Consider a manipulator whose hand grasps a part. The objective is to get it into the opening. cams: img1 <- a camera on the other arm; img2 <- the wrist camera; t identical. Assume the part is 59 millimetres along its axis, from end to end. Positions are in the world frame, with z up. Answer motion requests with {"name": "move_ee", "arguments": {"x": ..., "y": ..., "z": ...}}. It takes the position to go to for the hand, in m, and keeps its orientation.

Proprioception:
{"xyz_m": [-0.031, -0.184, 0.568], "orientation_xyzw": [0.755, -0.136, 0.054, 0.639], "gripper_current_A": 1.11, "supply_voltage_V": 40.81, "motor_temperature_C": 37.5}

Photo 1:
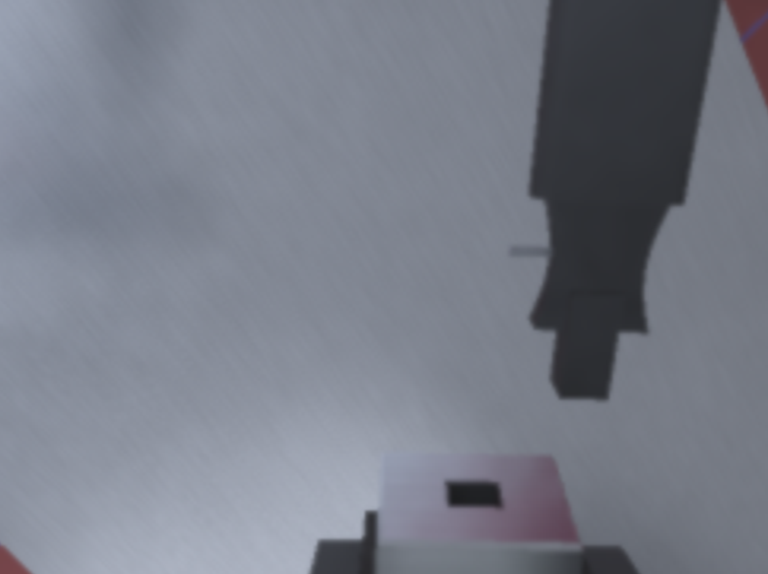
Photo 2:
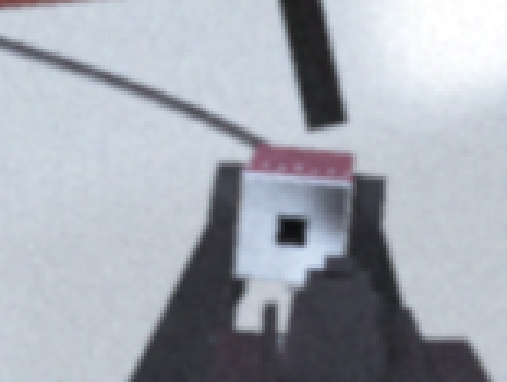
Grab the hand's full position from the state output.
[-0.031, -0.184, 0.568]
